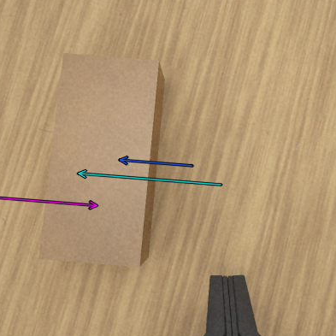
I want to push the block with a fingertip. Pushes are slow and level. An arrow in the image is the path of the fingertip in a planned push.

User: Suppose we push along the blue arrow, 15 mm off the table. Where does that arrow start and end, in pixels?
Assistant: From (192, 165) to (120, 159)

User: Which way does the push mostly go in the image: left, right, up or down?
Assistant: left

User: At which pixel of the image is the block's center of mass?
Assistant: (108, 160)

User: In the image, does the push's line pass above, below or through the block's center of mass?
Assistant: Through it

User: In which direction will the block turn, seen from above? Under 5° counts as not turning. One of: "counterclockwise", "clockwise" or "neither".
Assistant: neither
